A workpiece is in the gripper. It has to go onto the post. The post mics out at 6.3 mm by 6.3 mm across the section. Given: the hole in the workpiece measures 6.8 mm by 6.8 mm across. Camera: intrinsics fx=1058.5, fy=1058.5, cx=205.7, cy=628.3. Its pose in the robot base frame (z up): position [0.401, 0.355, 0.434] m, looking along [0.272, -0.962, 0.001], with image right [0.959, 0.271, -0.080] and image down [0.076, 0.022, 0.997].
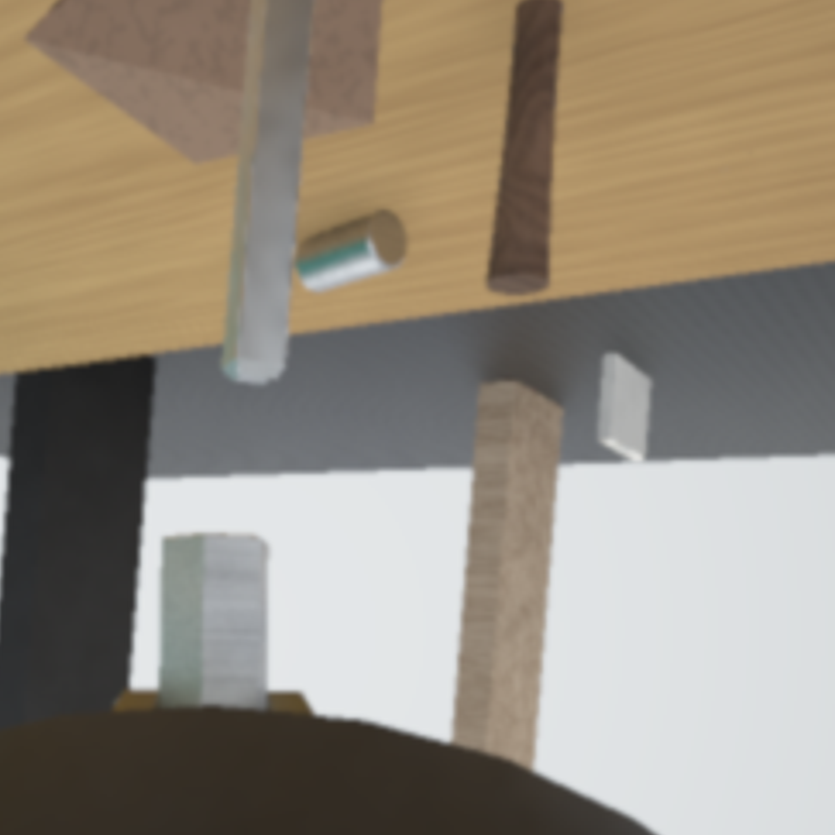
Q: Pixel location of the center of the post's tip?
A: [252, 379]
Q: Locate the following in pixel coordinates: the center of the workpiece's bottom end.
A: [216, 539]
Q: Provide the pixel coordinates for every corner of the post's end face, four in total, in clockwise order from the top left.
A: [225, 380], [238, 371], [279, 377], [265, 386]
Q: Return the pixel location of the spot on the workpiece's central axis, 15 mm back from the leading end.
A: [214, 653]
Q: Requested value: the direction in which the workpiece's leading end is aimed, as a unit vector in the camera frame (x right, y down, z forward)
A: [0.02, -1.00, 0.05]
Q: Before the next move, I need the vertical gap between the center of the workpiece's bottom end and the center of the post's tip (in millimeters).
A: 19
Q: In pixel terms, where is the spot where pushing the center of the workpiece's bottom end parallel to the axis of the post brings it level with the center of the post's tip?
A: [227, 395]
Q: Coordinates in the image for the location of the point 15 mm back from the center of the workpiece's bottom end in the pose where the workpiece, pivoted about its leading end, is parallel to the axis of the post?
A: [206, 653]
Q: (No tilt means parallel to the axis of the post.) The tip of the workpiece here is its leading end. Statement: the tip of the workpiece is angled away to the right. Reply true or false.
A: false
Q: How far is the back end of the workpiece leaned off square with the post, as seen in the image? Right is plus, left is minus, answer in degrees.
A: 3.7°
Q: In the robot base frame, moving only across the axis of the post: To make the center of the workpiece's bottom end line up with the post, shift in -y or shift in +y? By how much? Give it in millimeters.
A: 11 mm +y
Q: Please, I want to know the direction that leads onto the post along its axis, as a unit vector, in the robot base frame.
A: [0.00, 0.00, -1.00]
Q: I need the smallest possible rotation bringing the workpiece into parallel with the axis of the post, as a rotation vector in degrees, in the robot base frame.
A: [4, -3, 0]
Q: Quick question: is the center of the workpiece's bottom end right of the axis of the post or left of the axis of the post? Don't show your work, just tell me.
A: left
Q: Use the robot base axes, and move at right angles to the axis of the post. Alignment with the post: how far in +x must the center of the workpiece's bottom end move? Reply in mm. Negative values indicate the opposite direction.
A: 0
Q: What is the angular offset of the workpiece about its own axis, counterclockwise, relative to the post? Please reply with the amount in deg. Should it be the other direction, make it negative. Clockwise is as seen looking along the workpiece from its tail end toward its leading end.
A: -2.4
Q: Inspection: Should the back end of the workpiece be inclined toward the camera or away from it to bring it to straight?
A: The back end should be inclined 2.6° away from the camera.
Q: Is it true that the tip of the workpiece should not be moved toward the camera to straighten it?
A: No
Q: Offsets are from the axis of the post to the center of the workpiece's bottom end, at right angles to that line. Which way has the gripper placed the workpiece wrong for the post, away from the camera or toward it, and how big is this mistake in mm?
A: Away from the camera, 10 mm.
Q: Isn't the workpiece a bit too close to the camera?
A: No
